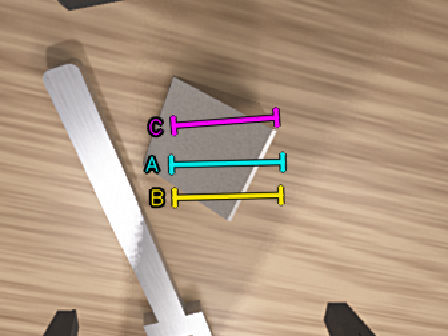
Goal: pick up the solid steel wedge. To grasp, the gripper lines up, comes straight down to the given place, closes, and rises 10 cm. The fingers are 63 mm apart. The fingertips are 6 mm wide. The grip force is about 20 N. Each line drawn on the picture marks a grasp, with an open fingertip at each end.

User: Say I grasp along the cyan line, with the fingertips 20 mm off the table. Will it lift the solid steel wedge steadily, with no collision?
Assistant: No.
